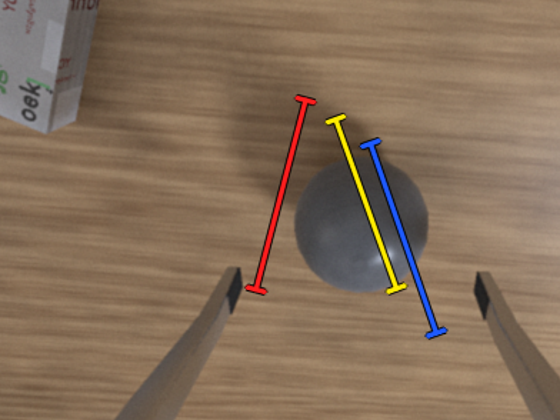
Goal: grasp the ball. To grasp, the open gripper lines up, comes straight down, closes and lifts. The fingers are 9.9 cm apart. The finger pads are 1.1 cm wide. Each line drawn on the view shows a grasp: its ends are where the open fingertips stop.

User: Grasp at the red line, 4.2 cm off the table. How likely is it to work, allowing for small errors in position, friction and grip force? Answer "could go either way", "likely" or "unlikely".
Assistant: unlikely
